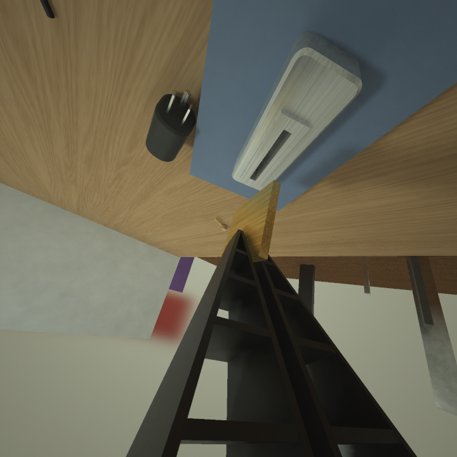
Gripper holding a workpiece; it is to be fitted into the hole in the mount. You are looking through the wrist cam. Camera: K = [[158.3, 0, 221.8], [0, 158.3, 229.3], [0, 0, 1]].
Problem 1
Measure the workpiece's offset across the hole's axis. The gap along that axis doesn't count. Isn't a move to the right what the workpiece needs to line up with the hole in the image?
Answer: Yes
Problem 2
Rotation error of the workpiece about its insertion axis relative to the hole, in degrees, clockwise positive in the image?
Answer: +7
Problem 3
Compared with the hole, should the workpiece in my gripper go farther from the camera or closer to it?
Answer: It should go closer to the camera.
